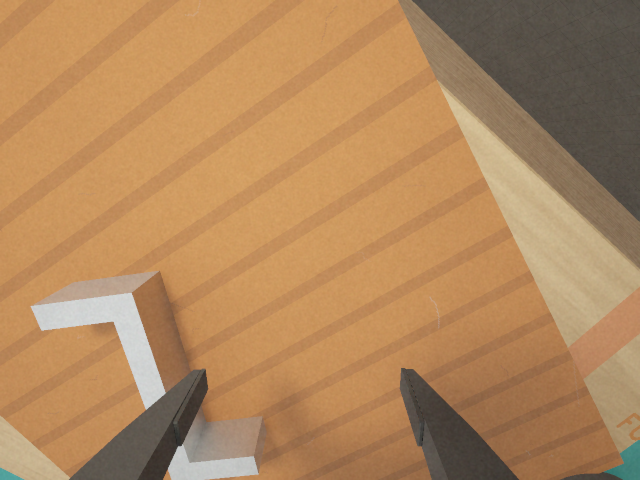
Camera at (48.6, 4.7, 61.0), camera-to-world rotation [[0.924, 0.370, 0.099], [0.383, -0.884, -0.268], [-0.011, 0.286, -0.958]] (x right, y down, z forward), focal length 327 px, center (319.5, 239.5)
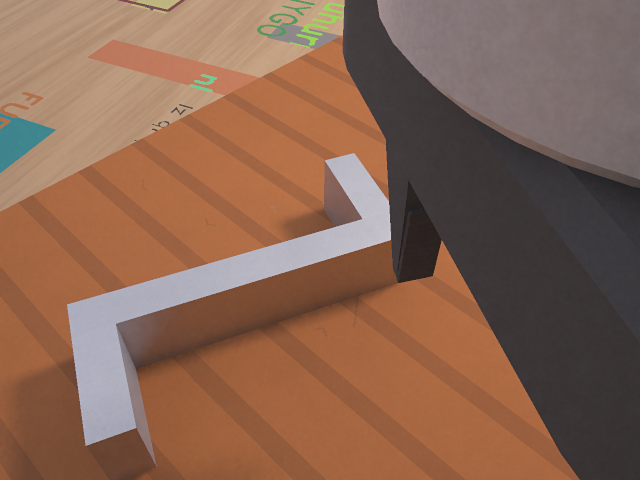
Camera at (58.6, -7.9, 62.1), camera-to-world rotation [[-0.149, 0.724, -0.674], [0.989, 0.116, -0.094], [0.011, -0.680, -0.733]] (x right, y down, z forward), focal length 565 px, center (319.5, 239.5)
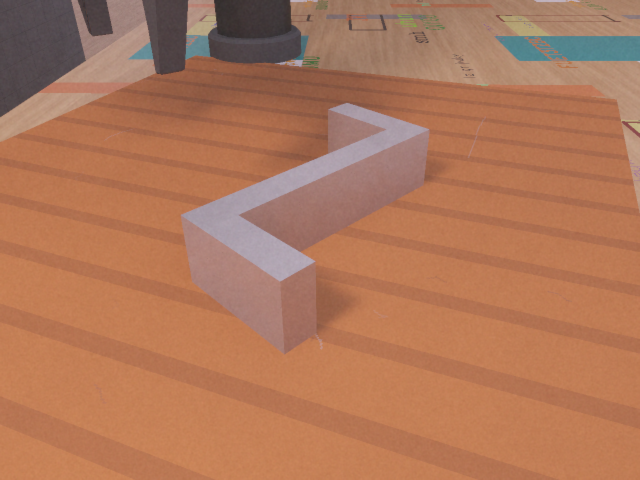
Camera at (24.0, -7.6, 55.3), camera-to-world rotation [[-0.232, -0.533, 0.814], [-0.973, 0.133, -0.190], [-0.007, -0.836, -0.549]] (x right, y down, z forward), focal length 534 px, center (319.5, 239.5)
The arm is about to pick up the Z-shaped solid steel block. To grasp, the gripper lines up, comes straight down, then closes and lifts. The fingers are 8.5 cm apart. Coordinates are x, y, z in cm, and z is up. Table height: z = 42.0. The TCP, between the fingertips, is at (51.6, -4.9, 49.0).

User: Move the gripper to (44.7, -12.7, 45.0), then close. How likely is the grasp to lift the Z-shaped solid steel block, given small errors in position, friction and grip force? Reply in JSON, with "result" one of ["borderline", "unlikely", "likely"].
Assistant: {"result": "borderline"}

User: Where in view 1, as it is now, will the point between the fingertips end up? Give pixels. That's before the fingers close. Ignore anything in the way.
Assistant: (152, 395)

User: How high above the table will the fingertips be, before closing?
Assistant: 3.0 cm

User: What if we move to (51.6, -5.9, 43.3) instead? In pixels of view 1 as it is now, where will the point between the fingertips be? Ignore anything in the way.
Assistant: (302, 328)

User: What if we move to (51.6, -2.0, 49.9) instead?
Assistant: (329, 337)

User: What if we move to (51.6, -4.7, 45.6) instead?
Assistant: (308, 332)

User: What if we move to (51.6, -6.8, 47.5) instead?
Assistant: (291, 387)
